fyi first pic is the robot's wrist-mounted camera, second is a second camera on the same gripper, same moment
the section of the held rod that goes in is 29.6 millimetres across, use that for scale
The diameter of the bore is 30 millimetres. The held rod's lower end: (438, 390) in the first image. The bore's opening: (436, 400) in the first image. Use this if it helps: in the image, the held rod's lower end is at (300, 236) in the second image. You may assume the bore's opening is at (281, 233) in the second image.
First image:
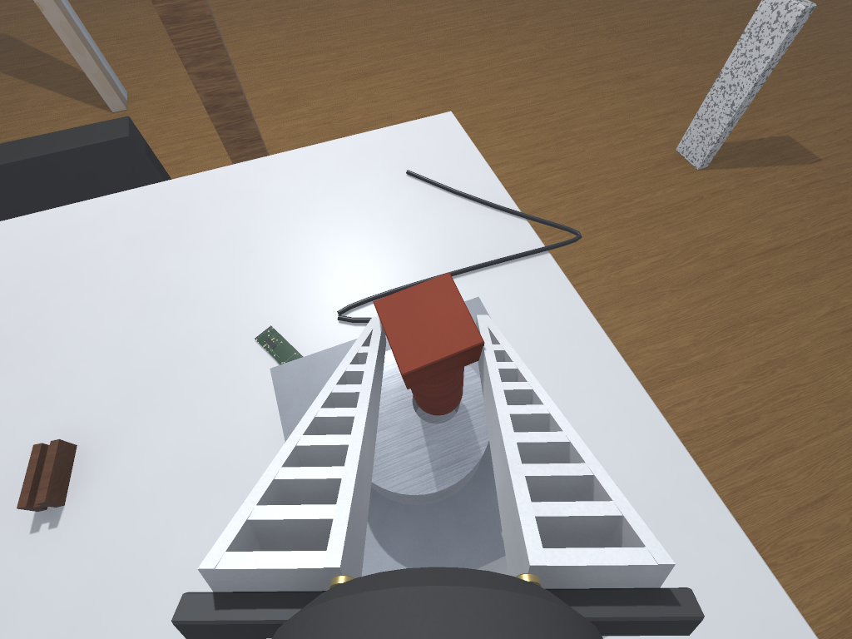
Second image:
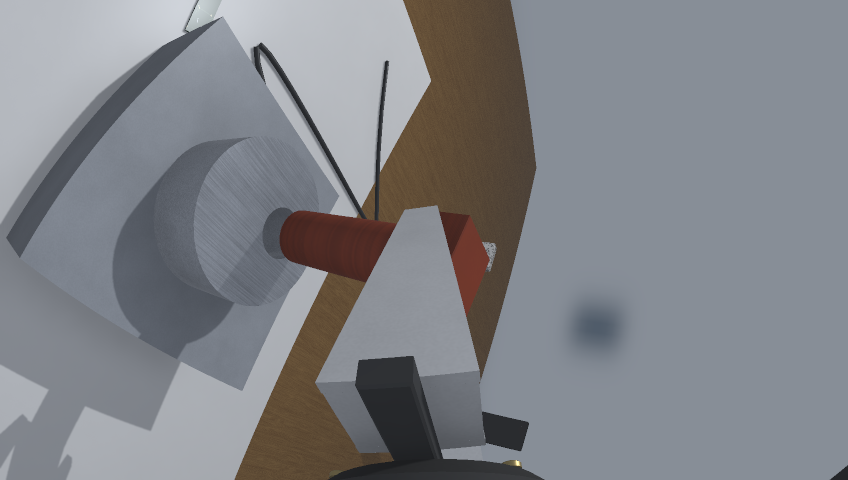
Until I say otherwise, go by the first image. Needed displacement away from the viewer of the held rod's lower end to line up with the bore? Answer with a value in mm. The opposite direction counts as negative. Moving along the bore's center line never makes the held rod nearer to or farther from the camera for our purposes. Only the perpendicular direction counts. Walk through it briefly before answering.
The first image: tip at (438, 390), bore at (436, 400)
The second image: tip at (300, 236), bore at (281, 233)
Let g be the gap along the axis, d the offset away from the first image's camera, and s the offset to the right in the first image
s ≈ 1.1 mm
In the first image it looks 5.6 mm out along the axis: 0.34 g + 0.94 d - 0.01 s = 5.6
In the second image it looks 10.8 mm out along the axis: 0.71 g + 0.56 d + 0.43 s = 10.8
Solving: g = 13.8 mm, d = 1.0 mm
So: -1.0
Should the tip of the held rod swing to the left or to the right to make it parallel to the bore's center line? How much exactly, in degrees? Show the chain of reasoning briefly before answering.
Tip at (438, 390)
50 mm back along its center line: (433, 364)
If it were straight, that would be at (438, 353)
The difference has a component of 4.7 px to the left
At about 2.04 px/mm, that's 4.7 / 2.04 = 2.3 mm
Its tail end leans asin(2.3 / 50) = 3° that way, so its tip points to the right
So: left, 3 deg
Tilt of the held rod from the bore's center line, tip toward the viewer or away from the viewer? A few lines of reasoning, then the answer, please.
If it were straight, the held rod would be seen about 21° from end-on
It's seen about 14° from end-on
Its tail end leans 21 - 14 = 7° toward the viewer, so its tip points away from the viewer
So: away
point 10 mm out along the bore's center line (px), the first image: (436, 394)
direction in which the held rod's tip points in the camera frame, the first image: [0.07, 0.42, 0.91]
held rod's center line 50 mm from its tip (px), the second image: (367, 250)
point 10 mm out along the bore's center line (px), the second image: (293, 235)
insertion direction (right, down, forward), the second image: [-0.90, -0.11, 0.42]
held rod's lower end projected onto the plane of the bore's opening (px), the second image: (283, 234)
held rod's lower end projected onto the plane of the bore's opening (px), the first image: (437, 398)
